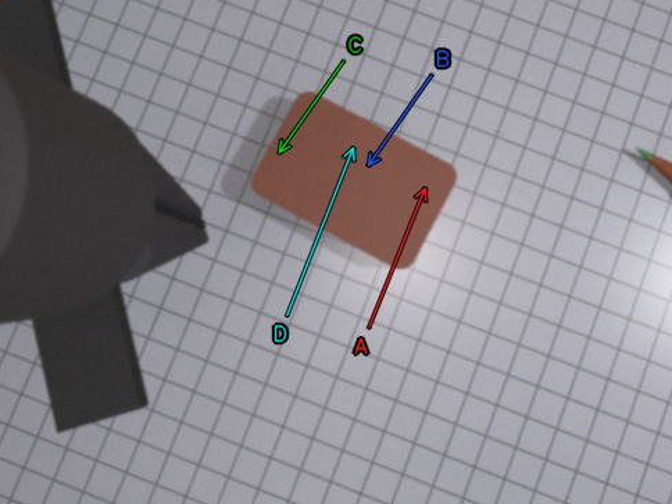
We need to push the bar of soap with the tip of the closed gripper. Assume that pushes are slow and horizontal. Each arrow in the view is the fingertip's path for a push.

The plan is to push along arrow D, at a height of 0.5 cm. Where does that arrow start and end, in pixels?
From (286, 315) to (353, 148)

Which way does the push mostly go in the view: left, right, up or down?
up

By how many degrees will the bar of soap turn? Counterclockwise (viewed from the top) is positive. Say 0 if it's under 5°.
-46
